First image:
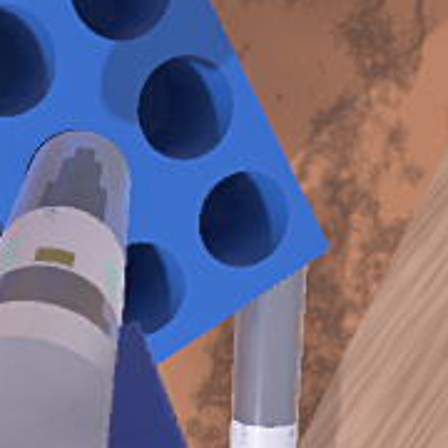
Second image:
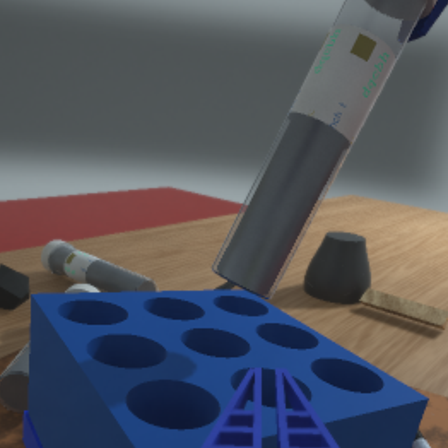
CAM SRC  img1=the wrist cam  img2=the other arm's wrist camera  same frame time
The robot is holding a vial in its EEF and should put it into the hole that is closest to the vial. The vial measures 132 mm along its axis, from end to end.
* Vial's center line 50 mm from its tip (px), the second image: [299, 169]
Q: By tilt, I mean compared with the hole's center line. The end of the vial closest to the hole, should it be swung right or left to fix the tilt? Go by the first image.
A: It should be swung left.
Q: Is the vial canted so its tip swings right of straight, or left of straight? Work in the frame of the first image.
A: Right
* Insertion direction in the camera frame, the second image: [-0.17, 0.92, 0.36]
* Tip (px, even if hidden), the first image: [79, 180]
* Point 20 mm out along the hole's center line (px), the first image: [92, 190]
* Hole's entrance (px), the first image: [75, 182]
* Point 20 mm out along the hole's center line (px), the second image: [223, 298]
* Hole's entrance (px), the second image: [215, 342]
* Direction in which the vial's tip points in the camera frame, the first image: [0.07, -0.46, 0.88]
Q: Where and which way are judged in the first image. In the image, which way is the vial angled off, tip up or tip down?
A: Tip up
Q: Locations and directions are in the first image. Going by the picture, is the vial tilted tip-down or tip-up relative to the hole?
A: tip-up
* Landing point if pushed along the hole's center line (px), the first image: [56, 169]
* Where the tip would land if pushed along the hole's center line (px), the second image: [228, 347]
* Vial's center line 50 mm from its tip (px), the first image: [64, 244]
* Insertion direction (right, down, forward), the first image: [-0.24, -0.30, 0.92]
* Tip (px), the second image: [240, 285]
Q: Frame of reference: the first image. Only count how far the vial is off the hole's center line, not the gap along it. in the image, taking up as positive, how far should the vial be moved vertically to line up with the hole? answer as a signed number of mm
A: -3.8 mm
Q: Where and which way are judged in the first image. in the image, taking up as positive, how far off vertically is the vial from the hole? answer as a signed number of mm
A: +3.8 mm
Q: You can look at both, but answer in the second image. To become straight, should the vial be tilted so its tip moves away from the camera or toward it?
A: It should be tilted so its tip moves away from the camera.
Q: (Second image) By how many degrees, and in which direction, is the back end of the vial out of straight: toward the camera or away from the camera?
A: 11°, away from the camera
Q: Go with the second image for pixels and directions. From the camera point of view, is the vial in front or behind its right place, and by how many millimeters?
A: In front, 3.3 mm
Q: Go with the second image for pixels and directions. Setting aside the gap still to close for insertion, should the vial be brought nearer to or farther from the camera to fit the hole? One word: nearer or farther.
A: farther
